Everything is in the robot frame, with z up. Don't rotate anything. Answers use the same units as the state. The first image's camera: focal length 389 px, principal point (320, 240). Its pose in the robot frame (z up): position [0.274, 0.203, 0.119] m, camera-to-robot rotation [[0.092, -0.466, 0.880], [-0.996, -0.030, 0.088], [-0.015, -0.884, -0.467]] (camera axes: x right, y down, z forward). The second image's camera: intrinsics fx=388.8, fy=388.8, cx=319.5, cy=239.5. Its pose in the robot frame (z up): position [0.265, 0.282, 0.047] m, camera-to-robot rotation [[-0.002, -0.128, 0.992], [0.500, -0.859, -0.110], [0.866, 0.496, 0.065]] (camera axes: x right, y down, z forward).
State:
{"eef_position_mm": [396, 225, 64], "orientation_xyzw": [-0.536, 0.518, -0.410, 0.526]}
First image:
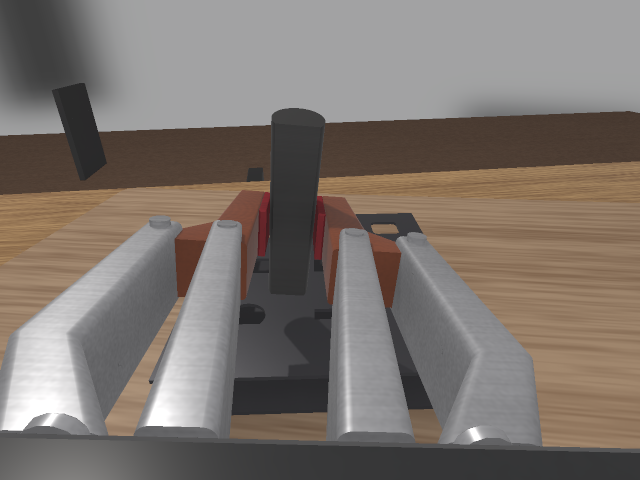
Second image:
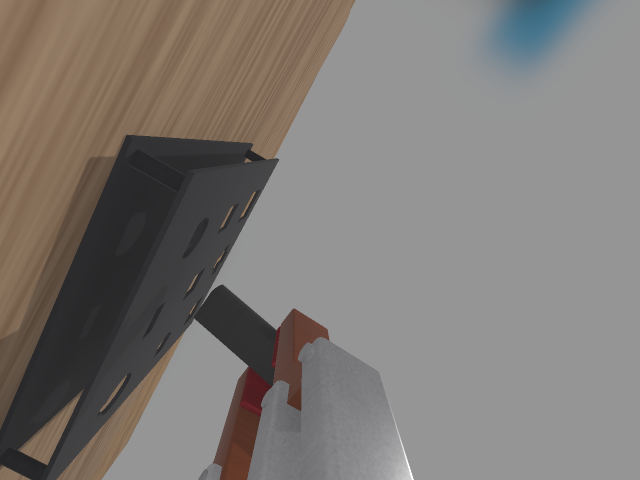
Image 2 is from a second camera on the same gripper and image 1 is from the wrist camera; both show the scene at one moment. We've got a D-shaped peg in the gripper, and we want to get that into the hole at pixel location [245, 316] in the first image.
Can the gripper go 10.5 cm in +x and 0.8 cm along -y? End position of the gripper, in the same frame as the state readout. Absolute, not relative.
[501, 217, 64]
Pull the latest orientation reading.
[-0.536, 0.518, -0.410, 0.526]
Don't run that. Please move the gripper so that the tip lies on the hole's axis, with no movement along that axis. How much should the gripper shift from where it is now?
[-2, 18, 0]
